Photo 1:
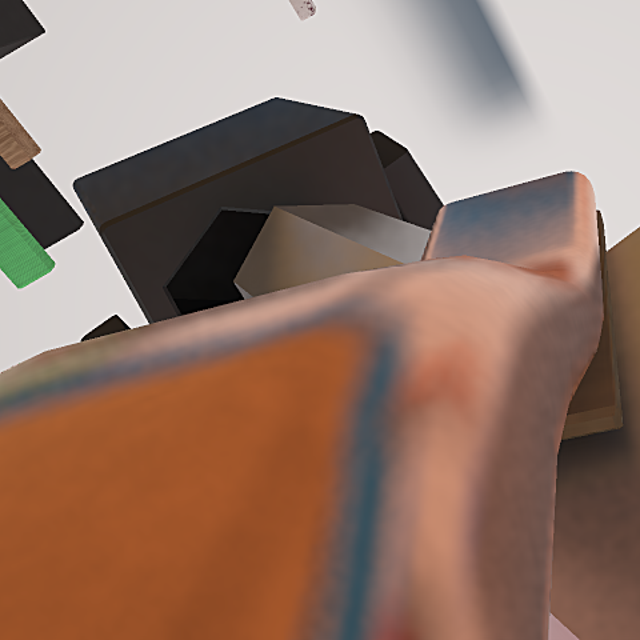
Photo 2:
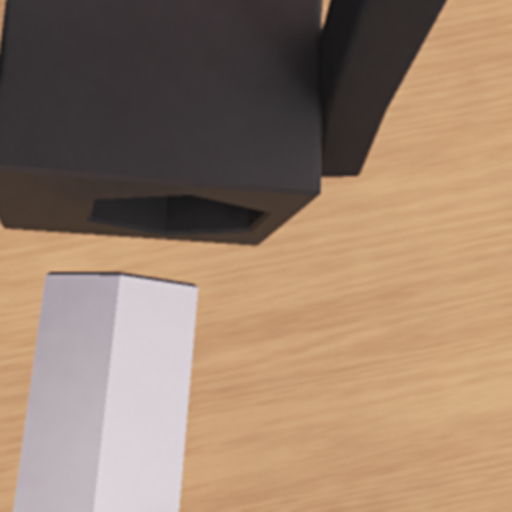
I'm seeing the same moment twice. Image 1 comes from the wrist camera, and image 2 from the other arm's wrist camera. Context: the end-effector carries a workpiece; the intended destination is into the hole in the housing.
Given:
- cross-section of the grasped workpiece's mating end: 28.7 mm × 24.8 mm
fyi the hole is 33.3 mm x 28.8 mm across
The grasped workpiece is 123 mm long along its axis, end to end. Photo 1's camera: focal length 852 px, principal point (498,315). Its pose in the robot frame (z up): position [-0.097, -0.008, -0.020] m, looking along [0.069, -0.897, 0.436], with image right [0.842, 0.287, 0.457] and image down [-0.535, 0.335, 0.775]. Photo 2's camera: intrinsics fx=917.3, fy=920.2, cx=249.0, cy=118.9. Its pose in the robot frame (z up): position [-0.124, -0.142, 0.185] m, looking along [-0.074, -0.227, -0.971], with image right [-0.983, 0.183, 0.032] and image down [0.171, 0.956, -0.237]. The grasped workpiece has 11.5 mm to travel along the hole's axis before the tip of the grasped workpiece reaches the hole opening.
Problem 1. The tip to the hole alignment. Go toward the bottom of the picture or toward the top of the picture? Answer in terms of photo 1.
down
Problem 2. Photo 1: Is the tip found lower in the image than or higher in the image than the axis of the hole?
higher
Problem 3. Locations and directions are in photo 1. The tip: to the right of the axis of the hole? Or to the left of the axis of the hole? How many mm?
right, 6.7 mm
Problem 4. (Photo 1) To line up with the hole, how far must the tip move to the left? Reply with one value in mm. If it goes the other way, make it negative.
6.7
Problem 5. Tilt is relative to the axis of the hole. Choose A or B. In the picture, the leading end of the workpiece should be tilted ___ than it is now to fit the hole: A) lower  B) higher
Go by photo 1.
B
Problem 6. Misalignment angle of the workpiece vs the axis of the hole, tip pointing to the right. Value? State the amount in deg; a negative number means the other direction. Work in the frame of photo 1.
-2
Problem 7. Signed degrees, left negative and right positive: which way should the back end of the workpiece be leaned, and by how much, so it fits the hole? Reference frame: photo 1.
-2°
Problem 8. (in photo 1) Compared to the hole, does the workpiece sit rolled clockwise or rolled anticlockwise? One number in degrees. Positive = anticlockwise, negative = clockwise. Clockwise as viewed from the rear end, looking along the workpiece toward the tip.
6
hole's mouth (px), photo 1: (261,291)
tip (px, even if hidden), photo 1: (314,275)
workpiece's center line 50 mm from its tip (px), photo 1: (448,353)
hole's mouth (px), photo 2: (176,217)
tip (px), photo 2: (124,283)
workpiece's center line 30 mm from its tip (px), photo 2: (103,470)
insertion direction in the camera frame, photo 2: [0.03, -0.95, 0.31]
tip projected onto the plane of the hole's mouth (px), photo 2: (129,216)
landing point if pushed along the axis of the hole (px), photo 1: (295,260)
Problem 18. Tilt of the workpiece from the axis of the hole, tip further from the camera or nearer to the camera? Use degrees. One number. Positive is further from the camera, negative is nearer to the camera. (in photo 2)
-1
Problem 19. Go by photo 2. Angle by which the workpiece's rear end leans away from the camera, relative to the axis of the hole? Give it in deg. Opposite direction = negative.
1
